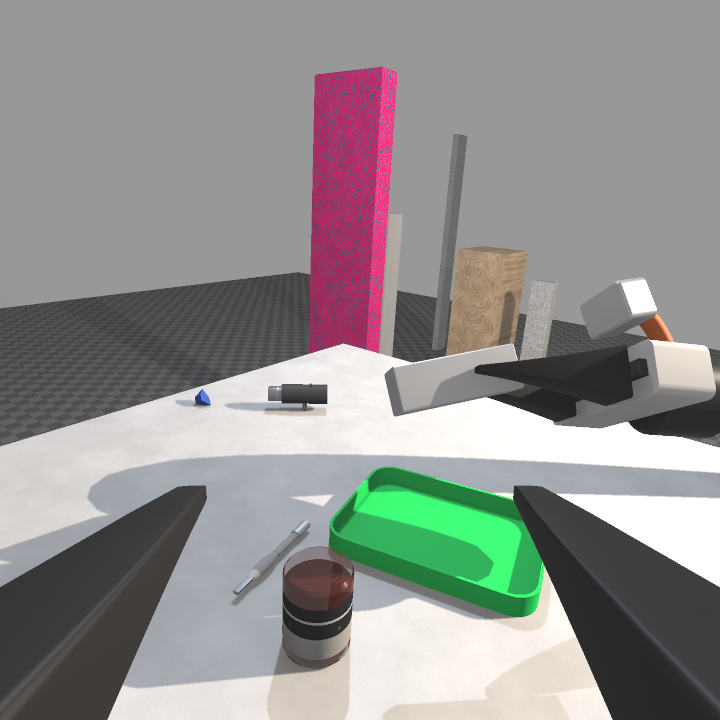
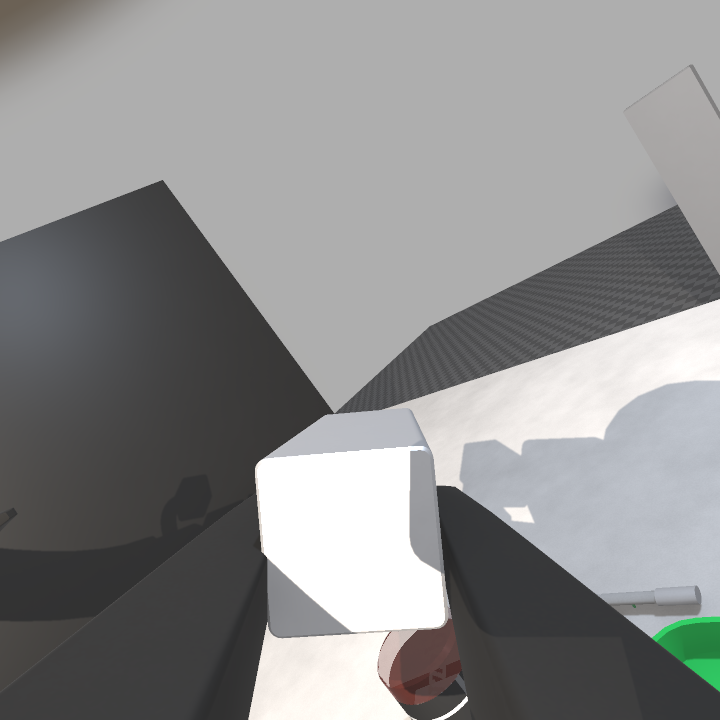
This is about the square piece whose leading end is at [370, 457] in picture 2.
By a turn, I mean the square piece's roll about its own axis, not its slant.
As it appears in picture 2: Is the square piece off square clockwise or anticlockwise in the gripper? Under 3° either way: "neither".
Anticlockwise
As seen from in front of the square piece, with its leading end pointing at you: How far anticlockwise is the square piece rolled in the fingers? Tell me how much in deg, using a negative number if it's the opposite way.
-5.2
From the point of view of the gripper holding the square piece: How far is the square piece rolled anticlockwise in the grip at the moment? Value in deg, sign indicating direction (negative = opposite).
5.2
